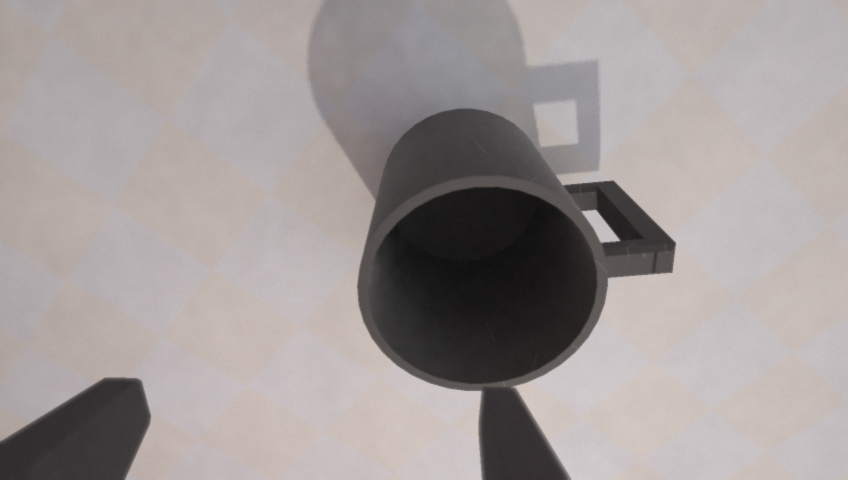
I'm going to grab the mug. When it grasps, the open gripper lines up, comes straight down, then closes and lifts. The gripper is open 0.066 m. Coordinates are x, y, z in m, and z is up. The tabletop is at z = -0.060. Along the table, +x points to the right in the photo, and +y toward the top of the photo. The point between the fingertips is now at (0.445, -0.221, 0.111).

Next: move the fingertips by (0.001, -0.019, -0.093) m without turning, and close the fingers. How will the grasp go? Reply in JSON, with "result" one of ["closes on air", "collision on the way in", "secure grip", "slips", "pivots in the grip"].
{"result": "secure grip"}
